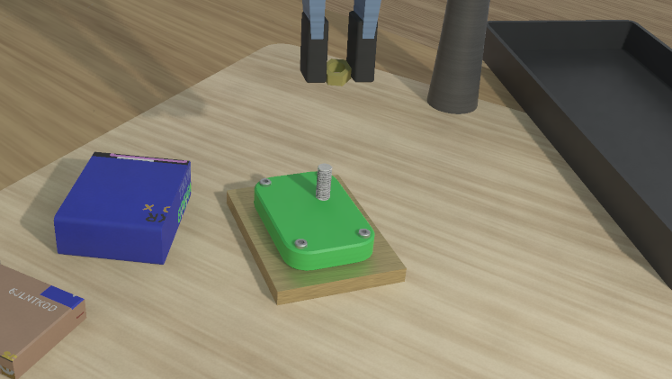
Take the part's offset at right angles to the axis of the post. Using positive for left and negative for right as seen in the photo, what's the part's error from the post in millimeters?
-1.8 mm
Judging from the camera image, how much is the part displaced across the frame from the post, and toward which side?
1.8 mm toward the right
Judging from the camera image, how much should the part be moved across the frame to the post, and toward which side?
1.8 mm toward the left
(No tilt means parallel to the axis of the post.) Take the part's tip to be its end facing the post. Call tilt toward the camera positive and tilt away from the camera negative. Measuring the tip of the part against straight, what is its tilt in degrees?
-17°
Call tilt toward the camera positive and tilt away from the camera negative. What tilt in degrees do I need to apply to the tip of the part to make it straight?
+17°
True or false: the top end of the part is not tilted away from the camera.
True
